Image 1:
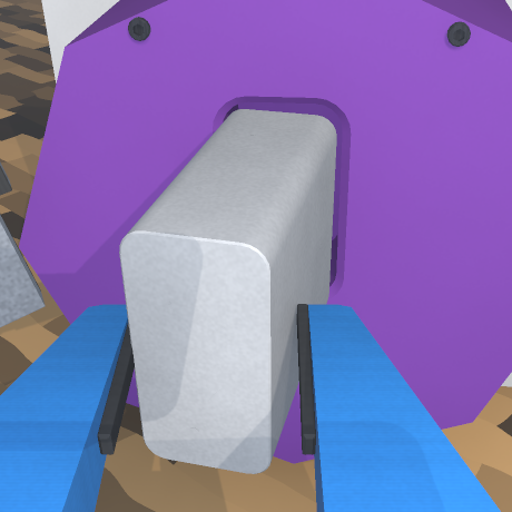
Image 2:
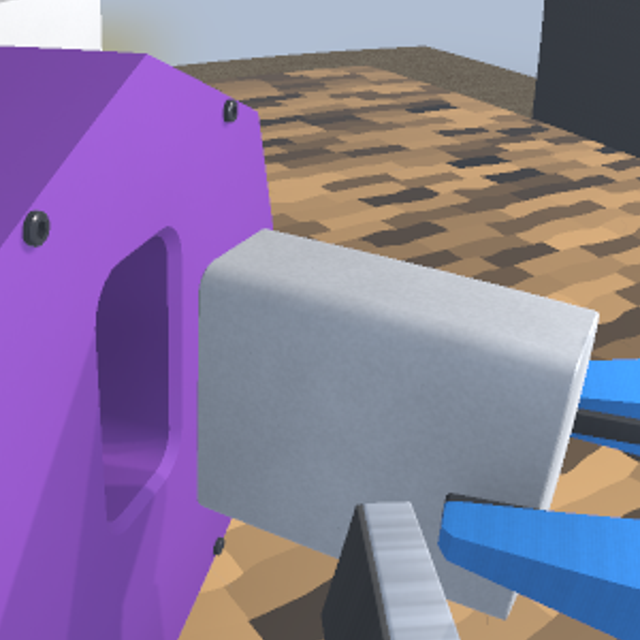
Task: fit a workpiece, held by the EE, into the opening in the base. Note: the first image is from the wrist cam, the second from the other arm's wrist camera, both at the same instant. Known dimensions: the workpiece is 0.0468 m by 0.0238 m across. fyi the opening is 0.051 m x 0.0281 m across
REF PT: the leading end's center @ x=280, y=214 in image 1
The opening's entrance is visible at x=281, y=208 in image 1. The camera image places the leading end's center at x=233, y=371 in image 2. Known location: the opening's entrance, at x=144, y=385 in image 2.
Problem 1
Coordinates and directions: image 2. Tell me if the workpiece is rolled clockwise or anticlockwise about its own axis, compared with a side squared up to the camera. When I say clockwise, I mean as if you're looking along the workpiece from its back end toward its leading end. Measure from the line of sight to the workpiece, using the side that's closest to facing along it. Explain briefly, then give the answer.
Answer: Across its leading end, its midline runs from x=229, y=480 to x=237, y=243
Square to the camera, that would run from x=192, y=500 to x=273, y=241
So it's rolled about 34° anticlockwise
=> Anticlockwise
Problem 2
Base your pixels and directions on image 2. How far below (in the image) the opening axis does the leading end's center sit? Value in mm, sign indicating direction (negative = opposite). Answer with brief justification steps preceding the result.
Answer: Leading end at x=233, y=371, opening at x=144, y=385
Gap along the axis ≈ 16.6 mm
Pushed straight in, it lands at x=147, y=350
Its miss has a component of 34.5 px toward the top of the picture
Scale that way ≈ 5.58 px/mm
Offset = 34.5 / 5.58 = 6.2 mm
=> -6.2
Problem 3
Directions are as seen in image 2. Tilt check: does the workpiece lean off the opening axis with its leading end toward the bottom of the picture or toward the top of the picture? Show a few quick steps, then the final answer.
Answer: Leading end at x=233, y=371
50 mm back along its center line: x=516, y=460
If it were straight, that would be at x=523, y=438
The difference has a component of 22.8 px toward the bottom of the picture
At about 6.46 px/mm, that's 22.8 / 6.46 = 3.5 mm
Its back end leans asin(3.5 / 50) = 4° that way, so its leading end points toward the top of the picture
=> Up
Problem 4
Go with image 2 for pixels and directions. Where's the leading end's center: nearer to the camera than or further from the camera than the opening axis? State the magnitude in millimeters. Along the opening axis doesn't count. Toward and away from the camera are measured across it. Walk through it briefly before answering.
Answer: Image 2: leading end at x=233, y=371, opening at x=144, y=385
Image 1: leading end at x=280, y=214, opening at x=281, y=208
Let g be the gap along the axis, d the offset away from image 2's camera, and s the offset downward in image 2
s ≈ -6.2 mm
In image 2 it looks 14.1 mm out along the axis: 0.92 g + 0.39 d + 0.01 s = 14.1
In image 1 it looks 0.0 mm across the axis (right is positive): 0.92 d - 0.39 s = 0.0
Solving: g = 16.5 mm, d = -2.6 mm
=> 2.6 mm nearer
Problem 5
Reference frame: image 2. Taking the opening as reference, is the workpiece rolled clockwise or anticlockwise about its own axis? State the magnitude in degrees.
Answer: 1 deg clockwise
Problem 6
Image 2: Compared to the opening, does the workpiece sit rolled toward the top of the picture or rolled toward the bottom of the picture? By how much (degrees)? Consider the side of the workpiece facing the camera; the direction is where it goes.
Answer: 1 deg up
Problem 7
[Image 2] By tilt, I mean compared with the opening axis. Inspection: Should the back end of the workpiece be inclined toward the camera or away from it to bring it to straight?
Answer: The back end should be inclined 7° away from the camera.
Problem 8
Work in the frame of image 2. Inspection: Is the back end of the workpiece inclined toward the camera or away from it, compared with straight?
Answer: The back end is inclined 7° toward the camera.
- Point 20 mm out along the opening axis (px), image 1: x=273, y=248
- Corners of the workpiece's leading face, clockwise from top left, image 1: x=225, y=106, x=338, y=116, x=328, y=309, x=231, y=296
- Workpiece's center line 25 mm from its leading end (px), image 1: x=250, y=270
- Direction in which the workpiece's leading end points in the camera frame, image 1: [0.24, -0.55, 0.80]
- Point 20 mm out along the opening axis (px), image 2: x=248, y=411
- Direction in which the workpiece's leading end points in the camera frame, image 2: [-0.83, -0.26, 0.50]
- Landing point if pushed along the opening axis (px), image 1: x=286, y=183
